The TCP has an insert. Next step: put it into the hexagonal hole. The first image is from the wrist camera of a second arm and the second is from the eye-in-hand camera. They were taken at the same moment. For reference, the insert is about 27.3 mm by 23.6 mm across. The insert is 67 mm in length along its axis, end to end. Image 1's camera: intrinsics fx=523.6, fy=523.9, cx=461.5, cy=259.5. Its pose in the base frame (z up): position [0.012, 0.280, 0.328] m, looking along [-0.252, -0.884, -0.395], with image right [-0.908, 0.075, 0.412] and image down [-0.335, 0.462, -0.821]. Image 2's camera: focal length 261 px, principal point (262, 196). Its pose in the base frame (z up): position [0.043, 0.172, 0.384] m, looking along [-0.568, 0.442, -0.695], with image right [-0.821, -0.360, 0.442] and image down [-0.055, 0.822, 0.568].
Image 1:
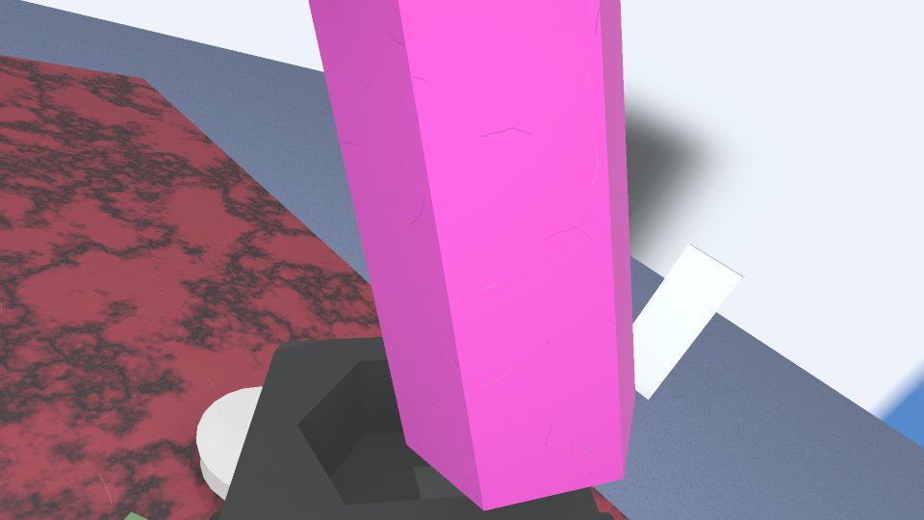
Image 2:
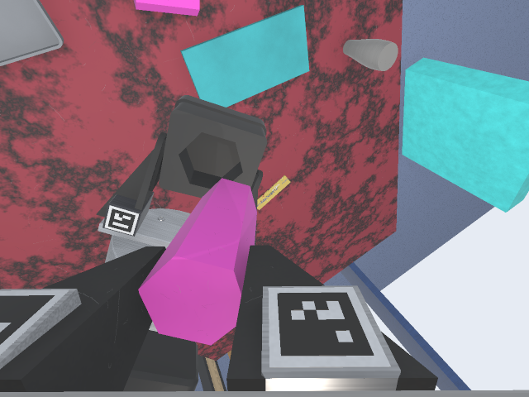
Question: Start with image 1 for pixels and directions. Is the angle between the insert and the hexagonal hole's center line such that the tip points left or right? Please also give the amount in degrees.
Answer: Right, 10.0 deg
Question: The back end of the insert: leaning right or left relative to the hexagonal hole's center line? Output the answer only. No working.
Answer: Left
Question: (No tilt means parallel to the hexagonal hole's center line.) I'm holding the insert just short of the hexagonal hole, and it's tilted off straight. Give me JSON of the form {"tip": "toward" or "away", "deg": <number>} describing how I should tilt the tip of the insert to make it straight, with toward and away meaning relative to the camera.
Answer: {"tip": "away", "deg": 7.4}
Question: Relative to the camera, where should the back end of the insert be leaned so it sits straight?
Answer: Toward the camera
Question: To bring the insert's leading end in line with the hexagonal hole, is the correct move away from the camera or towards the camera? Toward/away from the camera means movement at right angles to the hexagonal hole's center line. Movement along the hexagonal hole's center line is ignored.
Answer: Away
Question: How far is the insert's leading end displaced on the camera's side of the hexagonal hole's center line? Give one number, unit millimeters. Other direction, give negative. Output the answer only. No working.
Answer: 11.3
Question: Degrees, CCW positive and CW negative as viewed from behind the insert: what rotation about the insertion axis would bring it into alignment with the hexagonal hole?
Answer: -2.3°
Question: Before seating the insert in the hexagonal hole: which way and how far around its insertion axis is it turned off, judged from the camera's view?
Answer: counterclockwise 2.3°
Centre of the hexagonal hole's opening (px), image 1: (409, 418)
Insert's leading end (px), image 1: (523, 419)
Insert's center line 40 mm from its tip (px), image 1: (476, 49)
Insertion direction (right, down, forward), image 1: [-0.03, 0.89, 0.46]
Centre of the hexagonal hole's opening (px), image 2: (211, 163)
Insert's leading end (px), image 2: (229, 204)
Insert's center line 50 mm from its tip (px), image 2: (208, 264)
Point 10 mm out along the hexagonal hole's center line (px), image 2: (209, 172)
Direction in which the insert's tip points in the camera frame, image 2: [0.01, -0.33, 0.94]
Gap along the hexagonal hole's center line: 11.6 mm
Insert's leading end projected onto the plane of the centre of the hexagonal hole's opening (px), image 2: (230, 192)
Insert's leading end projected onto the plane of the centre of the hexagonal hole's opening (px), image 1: (515, 488)
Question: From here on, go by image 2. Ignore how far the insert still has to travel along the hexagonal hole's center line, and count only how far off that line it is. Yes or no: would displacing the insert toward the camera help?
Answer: Yes
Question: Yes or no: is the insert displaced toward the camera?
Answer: No
